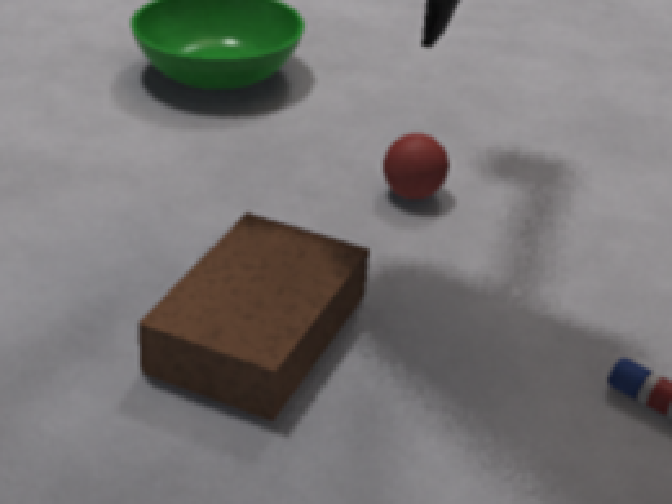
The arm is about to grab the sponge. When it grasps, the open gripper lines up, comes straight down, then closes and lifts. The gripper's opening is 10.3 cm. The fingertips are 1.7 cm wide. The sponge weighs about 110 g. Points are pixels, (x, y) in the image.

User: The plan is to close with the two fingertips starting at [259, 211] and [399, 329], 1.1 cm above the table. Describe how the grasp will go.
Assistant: It slips out as the fingers close.
